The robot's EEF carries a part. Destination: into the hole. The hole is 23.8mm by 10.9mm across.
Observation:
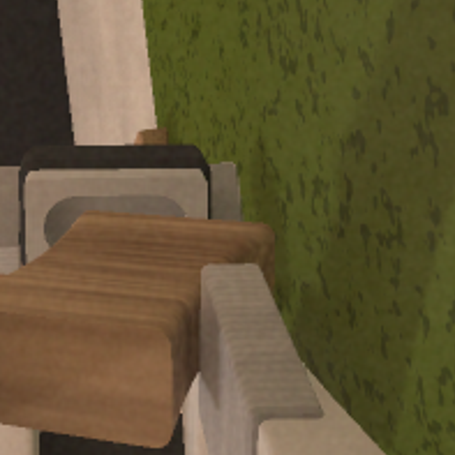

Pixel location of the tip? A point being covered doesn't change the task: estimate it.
[187, 248]
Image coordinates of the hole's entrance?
[116, 228]
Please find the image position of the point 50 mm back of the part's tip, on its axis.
[50, 366]
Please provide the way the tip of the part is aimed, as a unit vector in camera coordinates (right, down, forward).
[0.39, -0.19, 0.90]
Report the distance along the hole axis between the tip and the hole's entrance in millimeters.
Hard to tell when looking along the axis: about 10 to 31 mm. A look from the side would help.
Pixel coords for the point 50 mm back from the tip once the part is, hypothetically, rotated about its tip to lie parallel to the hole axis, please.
[226, 371]
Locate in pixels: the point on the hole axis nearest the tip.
[119, 264]
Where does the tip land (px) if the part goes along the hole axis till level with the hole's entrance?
[175, 214]
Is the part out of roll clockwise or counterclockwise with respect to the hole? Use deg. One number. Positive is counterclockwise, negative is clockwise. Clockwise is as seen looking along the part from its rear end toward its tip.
0.0
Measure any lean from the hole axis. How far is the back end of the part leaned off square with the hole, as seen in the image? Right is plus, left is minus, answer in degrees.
-21.5°
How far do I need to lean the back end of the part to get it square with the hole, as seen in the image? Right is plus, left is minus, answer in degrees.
21.5°
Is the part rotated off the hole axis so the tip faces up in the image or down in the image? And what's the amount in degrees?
Up, 1.1 degrees
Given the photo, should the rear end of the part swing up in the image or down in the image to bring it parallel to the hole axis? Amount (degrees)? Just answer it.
Up, 1.1 degrees
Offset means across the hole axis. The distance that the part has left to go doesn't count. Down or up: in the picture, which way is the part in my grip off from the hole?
up
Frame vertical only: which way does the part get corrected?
Toward the bottom
